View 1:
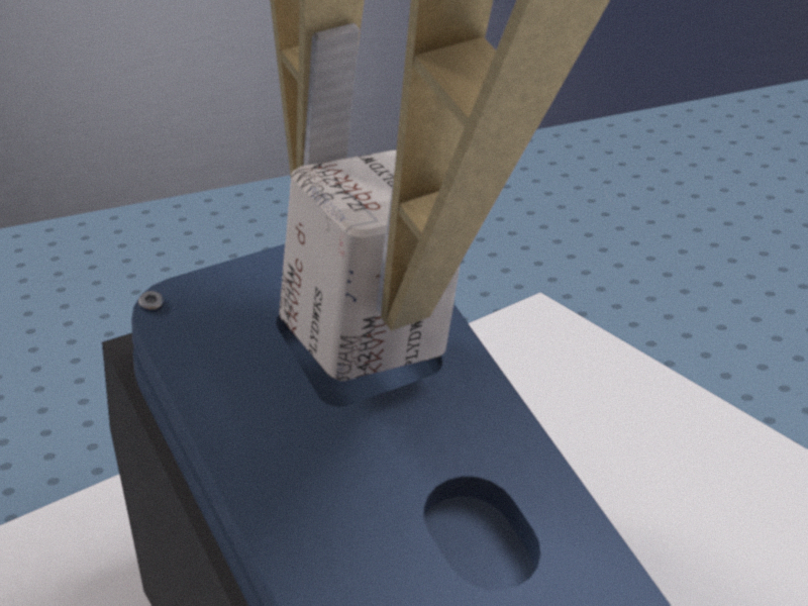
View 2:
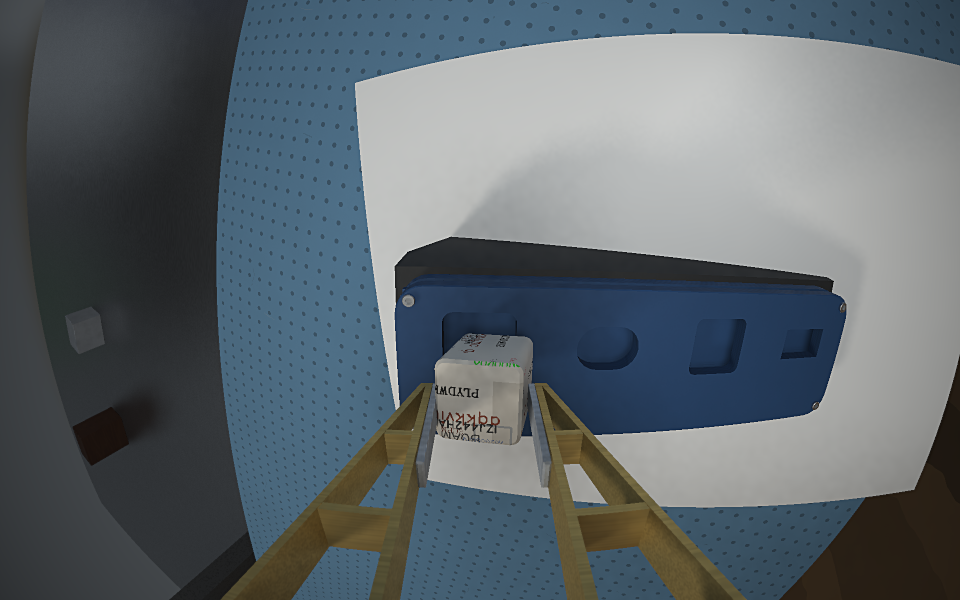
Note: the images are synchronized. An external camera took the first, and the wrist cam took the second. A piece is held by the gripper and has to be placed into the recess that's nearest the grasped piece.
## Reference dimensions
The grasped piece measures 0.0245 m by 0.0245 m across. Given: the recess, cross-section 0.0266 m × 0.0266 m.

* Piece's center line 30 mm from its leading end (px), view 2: (478,402)
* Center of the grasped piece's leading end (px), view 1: (361,334)
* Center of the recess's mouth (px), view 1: (358,341)
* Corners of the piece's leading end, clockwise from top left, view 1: (280,314), (382,291), (444,354), (337,383)

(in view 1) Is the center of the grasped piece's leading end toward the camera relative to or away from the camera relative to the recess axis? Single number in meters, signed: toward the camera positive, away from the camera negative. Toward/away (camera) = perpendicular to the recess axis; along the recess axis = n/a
0.0071

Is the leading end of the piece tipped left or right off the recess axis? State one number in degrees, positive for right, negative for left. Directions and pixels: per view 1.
-0.2

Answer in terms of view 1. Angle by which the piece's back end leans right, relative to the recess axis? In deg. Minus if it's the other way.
0.2
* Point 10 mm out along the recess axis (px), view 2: (478,359)
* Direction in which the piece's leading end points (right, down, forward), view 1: [-0.12, 0.82, 0.55]
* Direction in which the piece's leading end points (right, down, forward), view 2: [0.19, -0.14, 0.97]

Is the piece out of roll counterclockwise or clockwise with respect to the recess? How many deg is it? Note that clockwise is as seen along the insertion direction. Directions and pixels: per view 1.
Counterclockwise, 1.3 degrees

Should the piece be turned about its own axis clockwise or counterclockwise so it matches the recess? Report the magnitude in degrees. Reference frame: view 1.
Clockwise, 1.3 degrees
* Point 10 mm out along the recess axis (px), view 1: (363,307)
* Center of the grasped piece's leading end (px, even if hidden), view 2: (496,369)
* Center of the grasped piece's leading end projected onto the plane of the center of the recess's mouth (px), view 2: (495,356)
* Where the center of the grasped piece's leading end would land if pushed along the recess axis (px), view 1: (357,369)

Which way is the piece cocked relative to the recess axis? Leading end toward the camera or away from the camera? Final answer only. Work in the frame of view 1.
Toward

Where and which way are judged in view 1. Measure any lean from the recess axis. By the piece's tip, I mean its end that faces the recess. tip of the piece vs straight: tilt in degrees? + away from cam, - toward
-13.7°
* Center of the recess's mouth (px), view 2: (479,347)
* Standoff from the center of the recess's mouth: 0.0102 m
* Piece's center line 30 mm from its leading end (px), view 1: (379,195)
